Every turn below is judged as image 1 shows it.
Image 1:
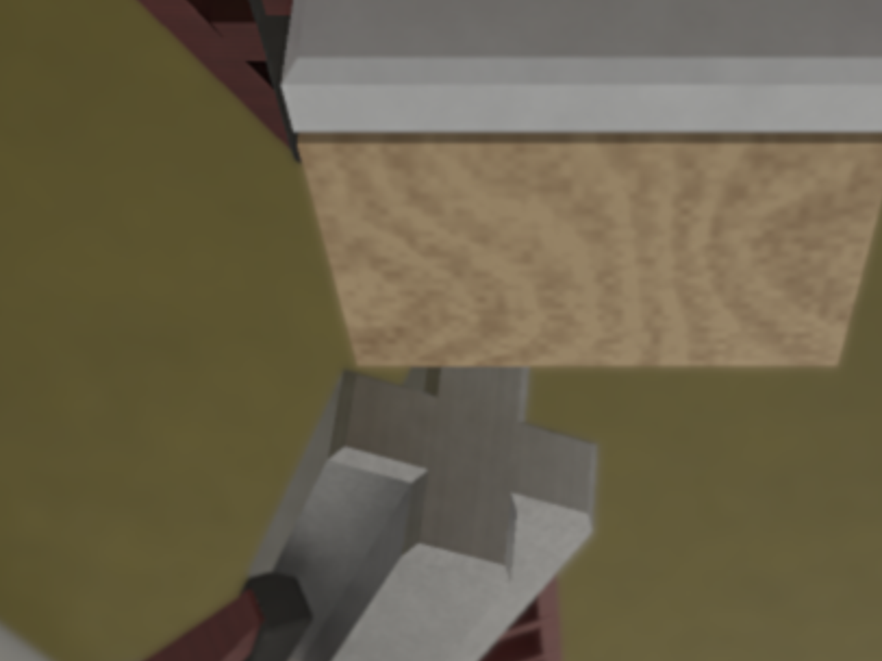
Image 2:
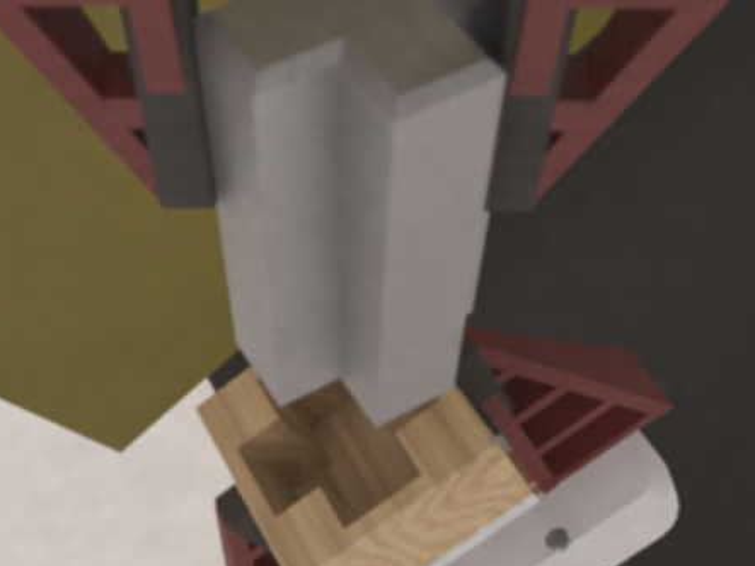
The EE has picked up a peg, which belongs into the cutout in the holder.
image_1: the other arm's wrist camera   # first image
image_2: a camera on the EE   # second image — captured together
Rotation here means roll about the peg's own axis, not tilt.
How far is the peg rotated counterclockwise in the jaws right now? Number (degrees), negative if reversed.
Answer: -31.4

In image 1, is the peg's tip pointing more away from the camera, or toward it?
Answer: toward
